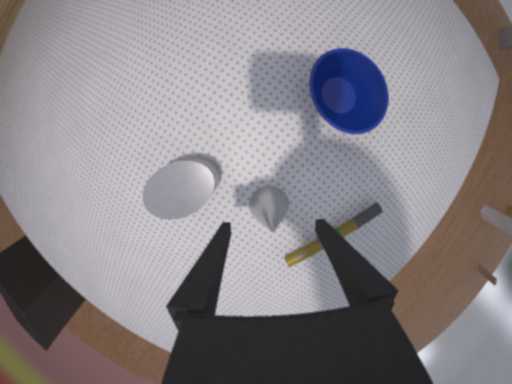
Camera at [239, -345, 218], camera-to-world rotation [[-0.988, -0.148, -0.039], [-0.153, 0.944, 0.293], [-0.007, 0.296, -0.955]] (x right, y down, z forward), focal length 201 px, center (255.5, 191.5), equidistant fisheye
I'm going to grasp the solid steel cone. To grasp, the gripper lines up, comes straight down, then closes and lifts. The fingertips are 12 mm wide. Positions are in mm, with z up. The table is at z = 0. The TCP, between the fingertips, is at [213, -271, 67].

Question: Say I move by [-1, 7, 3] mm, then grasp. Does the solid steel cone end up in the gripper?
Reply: No.

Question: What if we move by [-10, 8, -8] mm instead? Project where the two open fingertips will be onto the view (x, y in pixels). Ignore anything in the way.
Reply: [242, 232] and [320, 229]

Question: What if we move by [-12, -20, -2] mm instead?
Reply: [248, 206] and [333, 203]
